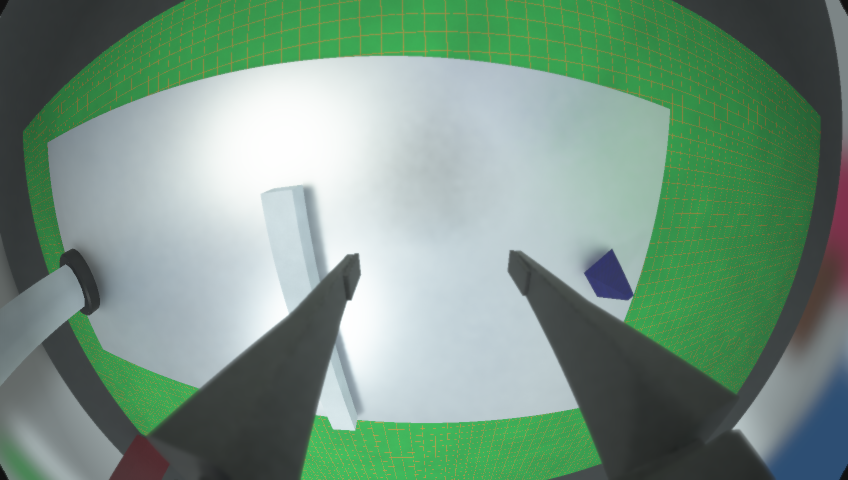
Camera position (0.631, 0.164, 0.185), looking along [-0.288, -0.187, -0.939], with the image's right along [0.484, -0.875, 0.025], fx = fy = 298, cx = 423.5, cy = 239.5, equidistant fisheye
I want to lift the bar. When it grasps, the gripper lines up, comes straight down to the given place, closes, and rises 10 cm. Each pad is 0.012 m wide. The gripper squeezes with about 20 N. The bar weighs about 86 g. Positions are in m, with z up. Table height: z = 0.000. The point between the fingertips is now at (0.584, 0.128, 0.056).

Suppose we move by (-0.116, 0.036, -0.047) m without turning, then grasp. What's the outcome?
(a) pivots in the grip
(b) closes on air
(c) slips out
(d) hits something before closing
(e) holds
e

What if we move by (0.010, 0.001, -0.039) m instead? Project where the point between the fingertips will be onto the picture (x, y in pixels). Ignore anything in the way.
(438, 220)

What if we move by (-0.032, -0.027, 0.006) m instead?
(449, 338)

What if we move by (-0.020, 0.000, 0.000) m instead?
(415, 295)

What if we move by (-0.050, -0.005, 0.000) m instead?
(397, 338)

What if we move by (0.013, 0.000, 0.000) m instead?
(449, 240)

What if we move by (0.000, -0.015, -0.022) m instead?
(456, 258)

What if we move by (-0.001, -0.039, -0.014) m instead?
(493, 283)
